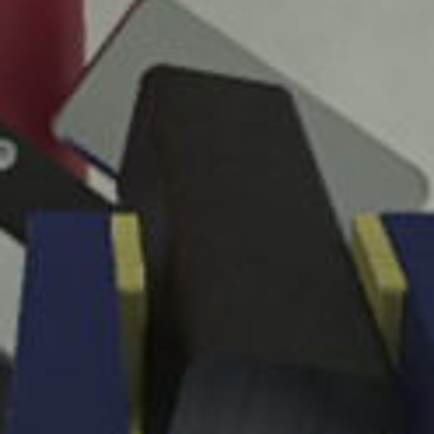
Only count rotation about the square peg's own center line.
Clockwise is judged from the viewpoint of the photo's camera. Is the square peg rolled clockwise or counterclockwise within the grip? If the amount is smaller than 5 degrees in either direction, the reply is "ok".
clockwise
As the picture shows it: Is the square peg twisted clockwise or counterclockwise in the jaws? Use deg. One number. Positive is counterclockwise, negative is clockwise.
-11.0
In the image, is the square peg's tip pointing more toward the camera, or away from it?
away
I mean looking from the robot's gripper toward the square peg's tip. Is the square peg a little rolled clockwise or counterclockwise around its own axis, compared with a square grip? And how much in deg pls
clockwise, 11.0 degrees
